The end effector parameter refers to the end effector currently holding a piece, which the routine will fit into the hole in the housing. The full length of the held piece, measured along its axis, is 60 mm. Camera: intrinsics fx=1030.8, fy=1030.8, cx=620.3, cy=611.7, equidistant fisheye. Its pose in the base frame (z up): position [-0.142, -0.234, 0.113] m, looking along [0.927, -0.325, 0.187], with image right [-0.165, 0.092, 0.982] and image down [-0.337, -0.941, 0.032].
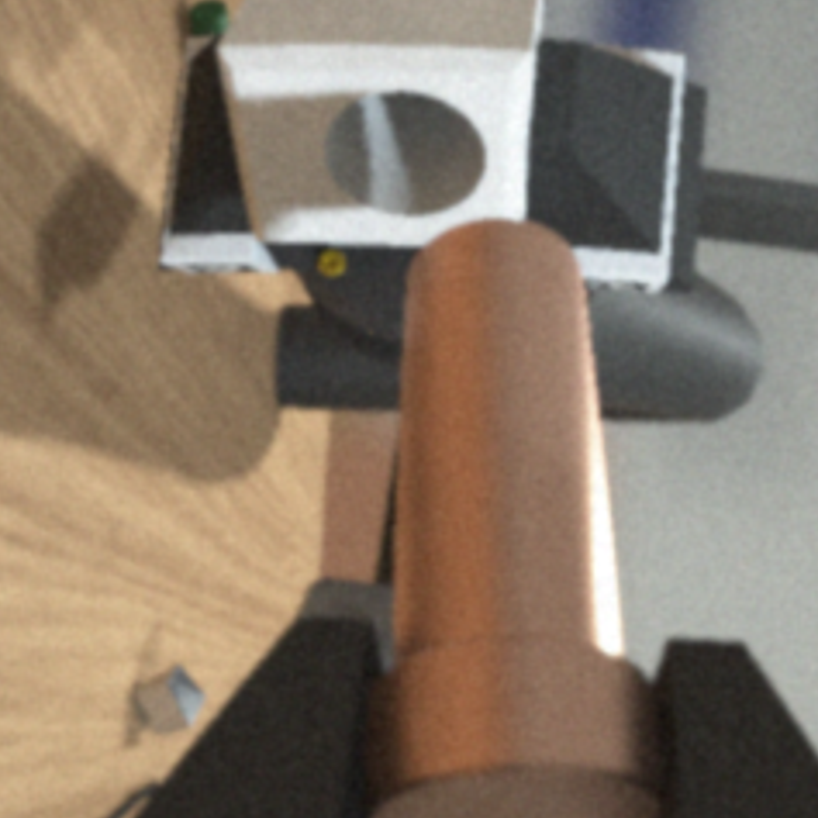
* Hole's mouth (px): (404, 156)
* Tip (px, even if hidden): (494, 277)
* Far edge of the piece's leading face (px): (483, 330)
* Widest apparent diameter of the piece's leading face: 152 px
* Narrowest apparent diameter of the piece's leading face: 111 px
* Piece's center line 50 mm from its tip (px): (510, 704)
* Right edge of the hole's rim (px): (485, 169)
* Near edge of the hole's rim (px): (414, 91)
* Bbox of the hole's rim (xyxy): [323, 90, 486, 216]
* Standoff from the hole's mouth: 24.7 mm
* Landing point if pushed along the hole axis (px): (512, 141)
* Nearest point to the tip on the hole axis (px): (373, 293)
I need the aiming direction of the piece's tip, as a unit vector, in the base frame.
[0.76, 0.65, -0.03]
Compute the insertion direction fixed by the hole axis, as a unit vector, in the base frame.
[0.72, 0.70, 0.06]
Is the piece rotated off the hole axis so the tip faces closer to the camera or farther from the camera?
Farther
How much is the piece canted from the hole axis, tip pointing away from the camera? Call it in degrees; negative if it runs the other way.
+4
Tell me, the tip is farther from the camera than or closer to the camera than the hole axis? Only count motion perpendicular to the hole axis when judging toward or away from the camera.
Closer
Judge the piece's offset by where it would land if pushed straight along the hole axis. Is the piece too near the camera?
Yes
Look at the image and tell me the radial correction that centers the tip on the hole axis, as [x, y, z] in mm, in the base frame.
[3.6, -2.5, -13.3]
